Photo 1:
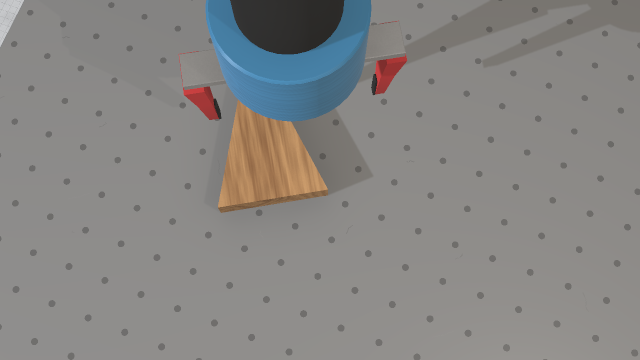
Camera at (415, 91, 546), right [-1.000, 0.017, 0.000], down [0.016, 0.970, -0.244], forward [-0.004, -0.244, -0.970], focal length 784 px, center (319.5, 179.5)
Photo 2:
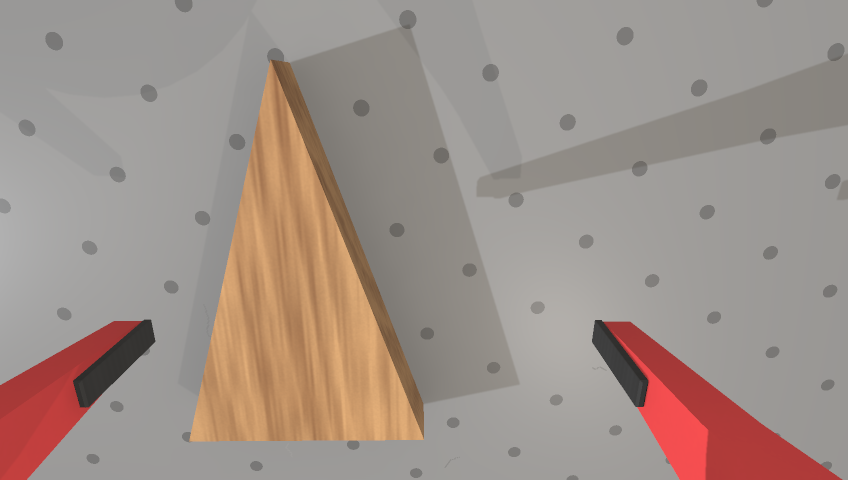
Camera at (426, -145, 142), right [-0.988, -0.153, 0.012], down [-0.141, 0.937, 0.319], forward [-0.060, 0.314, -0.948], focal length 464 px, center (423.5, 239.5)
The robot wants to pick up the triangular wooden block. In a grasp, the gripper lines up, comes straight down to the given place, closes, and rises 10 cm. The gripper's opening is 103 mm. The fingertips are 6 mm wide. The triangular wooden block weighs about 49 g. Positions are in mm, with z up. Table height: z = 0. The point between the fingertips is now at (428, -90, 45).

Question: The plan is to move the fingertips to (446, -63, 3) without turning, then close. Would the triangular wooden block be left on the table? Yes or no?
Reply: No
